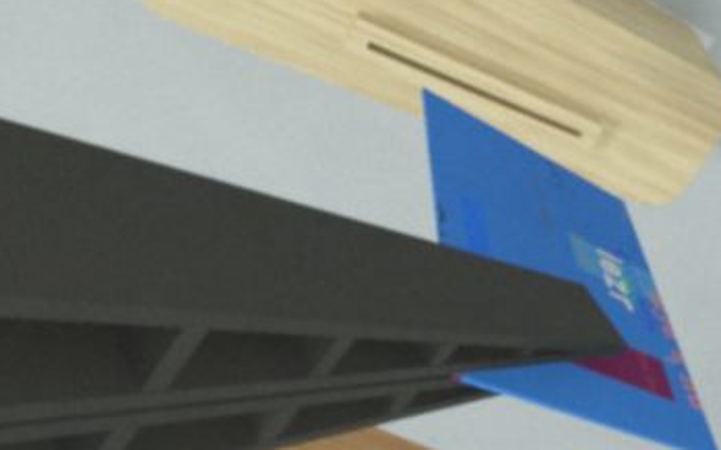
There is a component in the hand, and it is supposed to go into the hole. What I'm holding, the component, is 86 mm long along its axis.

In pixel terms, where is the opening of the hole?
[484, 94]

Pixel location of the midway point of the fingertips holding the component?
[594, 326]

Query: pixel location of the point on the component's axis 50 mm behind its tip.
[568, 286]

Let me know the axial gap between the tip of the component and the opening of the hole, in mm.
28.2 mm

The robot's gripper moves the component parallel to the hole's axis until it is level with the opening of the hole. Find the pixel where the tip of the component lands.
[516, 92]

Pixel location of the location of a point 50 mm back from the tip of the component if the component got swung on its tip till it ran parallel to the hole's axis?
[568, 286]

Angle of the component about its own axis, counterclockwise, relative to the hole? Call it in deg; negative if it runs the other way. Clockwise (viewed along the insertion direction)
-9

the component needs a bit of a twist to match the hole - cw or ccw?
ccw

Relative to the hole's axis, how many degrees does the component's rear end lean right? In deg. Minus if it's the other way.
0
